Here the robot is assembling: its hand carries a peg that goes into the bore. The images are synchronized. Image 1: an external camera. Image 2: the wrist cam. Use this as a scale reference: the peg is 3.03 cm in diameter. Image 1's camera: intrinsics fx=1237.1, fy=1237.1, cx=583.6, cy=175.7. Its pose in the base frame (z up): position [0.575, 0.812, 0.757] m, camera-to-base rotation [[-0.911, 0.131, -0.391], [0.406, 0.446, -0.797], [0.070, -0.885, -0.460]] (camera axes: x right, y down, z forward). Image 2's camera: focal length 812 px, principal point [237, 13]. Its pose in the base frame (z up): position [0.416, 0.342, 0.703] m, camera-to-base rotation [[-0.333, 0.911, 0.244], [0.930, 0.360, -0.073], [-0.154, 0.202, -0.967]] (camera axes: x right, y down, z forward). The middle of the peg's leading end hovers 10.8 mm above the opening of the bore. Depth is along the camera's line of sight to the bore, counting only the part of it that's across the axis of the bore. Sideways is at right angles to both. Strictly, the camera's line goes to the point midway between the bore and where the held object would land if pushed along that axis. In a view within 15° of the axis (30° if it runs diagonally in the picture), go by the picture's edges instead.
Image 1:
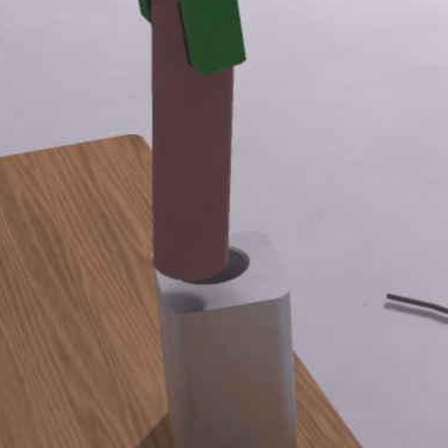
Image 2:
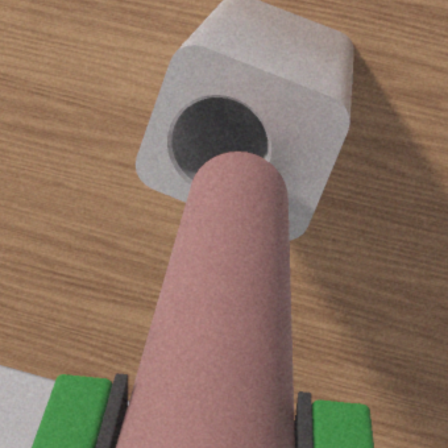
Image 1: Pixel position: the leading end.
[190, 259]
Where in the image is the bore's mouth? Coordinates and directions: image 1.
[210, 264]
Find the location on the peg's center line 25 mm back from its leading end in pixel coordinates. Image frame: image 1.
[191, 209]
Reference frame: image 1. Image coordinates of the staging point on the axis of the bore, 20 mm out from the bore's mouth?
[207, 224]
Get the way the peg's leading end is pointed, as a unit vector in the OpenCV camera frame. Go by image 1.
[-0.17, 0.85, 0.50]
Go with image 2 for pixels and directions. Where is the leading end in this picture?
[238, 199]
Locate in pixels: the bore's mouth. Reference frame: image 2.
[218, 145]
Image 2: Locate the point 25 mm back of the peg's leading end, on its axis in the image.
[234, 234]
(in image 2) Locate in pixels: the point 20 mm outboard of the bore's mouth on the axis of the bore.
[206, 170]
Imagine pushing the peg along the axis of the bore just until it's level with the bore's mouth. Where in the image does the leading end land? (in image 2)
[243, 184]
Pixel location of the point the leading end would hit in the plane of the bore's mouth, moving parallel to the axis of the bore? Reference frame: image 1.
[192, 281]
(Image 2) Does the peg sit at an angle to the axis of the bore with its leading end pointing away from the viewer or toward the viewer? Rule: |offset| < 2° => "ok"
Away
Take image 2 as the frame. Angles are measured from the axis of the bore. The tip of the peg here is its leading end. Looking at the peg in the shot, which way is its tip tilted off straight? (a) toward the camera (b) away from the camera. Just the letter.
b
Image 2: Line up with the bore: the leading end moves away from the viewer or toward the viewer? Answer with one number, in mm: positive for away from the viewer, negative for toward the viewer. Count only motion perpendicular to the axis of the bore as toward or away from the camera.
-8.8
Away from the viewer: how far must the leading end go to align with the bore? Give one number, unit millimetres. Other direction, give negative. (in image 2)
-8.8
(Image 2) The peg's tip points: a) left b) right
a
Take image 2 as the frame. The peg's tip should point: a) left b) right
b
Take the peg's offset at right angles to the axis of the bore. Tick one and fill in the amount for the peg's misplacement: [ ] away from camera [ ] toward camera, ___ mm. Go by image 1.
Toward camera, 12.7 mm
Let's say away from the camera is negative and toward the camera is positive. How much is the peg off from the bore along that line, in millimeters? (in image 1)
+12.7 mm
